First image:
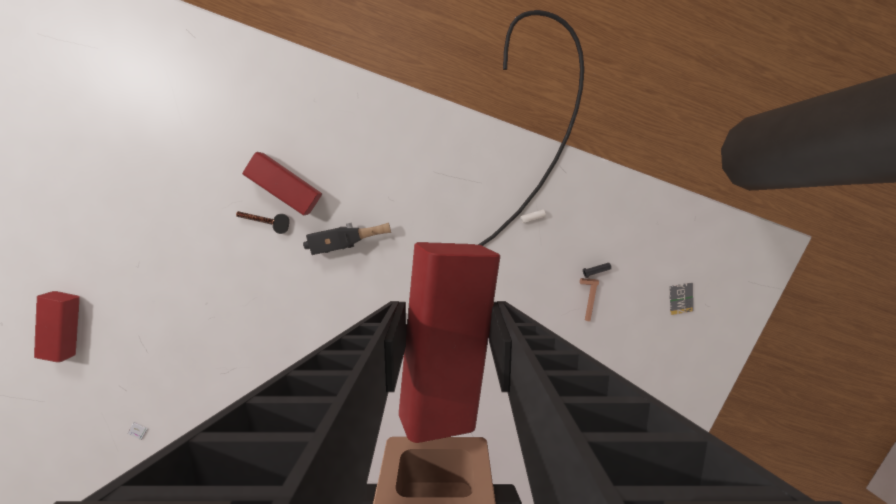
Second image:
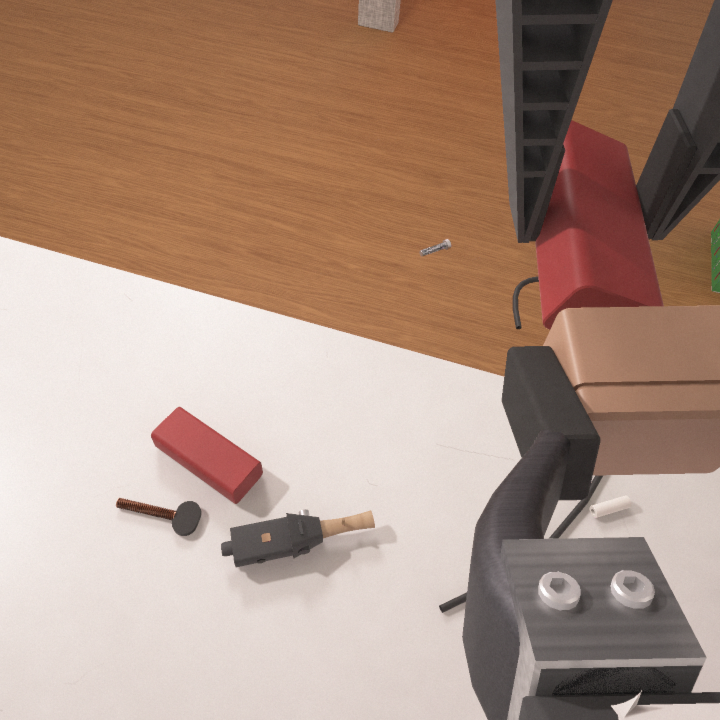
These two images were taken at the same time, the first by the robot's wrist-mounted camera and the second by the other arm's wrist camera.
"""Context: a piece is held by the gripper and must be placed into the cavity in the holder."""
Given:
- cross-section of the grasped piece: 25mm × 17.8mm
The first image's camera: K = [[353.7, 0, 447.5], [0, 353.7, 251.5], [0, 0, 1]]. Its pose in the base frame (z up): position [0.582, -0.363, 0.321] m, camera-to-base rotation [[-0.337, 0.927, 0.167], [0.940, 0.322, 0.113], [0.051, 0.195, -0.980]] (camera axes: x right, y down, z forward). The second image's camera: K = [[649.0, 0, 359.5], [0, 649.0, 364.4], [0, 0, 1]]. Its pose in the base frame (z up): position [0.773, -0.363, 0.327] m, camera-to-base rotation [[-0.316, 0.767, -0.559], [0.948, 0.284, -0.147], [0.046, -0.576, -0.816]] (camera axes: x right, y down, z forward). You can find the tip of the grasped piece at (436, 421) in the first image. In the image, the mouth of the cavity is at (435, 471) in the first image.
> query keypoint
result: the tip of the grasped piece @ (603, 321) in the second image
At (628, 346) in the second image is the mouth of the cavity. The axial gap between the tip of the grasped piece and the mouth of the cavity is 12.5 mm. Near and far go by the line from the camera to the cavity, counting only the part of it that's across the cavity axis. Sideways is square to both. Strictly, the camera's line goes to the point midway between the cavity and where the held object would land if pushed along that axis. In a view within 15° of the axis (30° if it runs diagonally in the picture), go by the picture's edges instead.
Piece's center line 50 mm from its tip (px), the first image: (452, 287)
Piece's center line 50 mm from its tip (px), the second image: (581, 183)
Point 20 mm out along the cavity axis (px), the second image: (609, 272)
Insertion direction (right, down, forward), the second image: [0.02, 0.87, -0.50]
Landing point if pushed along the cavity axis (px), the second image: (614, 367)
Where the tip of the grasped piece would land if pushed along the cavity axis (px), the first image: (436, 449)

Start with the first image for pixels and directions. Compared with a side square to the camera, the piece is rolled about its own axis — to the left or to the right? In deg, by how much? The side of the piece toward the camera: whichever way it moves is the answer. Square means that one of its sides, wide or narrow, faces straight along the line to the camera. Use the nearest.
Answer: Right, 25 deg

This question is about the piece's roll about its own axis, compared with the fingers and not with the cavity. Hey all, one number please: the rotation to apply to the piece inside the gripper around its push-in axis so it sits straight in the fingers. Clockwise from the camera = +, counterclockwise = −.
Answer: 22°

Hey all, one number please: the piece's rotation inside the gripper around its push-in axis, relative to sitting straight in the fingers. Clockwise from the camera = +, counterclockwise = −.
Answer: -22°

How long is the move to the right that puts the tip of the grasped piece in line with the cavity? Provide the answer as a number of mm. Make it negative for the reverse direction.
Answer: -0.5

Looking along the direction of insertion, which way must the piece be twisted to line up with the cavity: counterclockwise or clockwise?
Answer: clockwise

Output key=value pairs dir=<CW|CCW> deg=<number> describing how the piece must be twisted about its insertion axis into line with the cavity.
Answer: dir=CW deg=22

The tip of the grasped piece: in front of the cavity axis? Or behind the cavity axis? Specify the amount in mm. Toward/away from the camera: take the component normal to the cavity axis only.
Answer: Behind, 9.2 mm

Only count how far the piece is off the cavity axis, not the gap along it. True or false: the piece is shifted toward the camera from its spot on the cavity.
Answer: False

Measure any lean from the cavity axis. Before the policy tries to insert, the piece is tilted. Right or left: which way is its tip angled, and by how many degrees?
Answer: Left, 6 degrees

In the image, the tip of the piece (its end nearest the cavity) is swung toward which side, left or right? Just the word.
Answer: left

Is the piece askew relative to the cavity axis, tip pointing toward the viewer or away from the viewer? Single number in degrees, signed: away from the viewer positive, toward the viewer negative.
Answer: -5

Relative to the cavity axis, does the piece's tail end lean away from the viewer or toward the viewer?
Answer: Away
